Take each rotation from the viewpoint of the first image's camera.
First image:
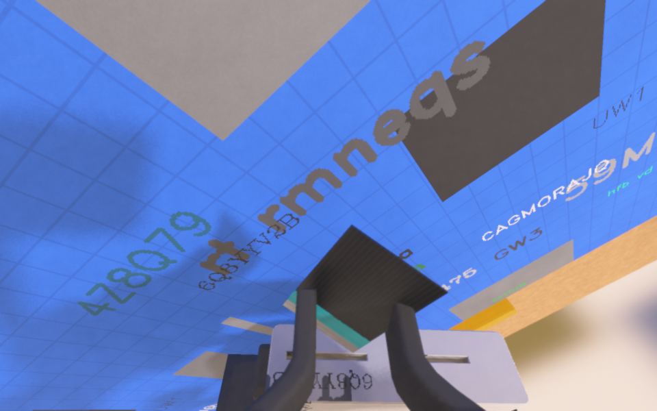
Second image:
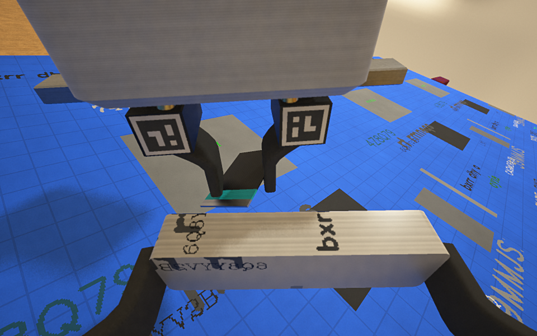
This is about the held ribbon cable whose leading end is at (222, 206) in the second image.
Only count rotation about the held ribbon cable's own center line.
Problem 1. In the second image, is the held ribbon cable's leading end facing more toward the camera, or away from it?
toward
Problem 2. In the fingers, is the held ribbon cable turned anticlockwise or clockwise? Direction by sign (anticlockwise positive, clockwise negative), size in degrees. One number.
-23.0
